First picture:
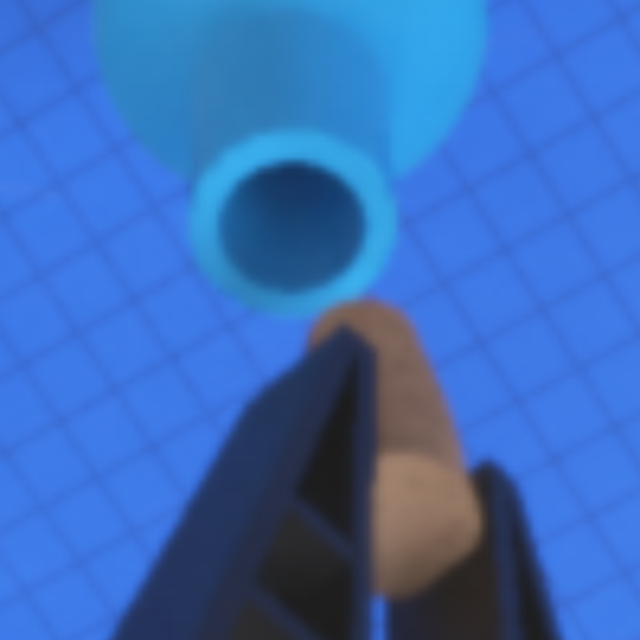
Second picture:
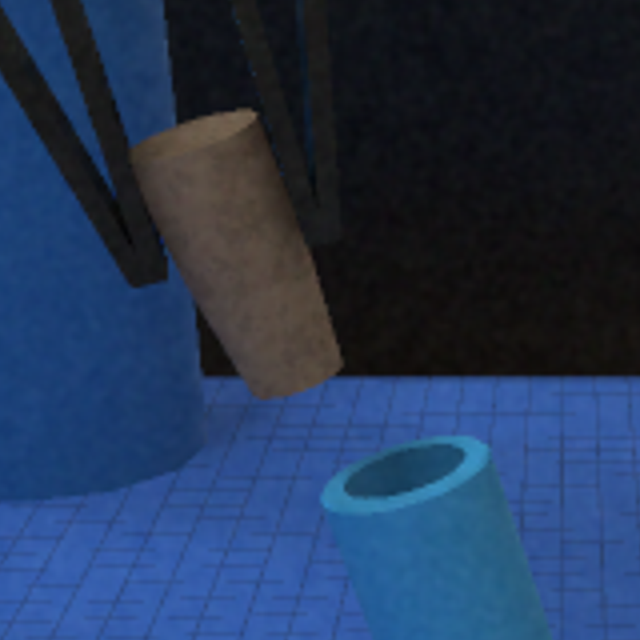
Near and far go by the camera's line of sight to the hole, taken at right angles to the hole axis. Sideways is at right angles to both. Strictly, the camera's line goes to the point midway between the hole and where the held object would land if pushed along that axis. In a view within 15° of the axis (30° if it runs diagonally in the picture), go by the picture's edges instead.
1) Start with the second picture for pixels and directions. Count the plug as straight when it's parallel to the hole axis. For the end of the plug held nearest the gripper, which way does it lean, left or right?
left
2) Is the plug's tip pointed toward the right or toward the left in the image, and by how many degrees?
Toward the right, 3°
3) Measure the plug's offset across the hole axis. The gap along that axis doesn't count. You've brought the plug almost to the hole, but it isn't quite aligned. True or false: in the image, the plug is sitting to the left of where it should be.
True
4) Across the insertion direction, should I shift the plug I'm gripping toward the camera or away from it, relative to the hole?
I should shift it away from the camera.
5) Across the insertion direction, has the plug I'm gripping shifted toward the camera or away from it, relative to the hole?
It has shifted toward the camera.
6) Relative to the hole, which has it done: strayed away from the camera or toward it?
toward
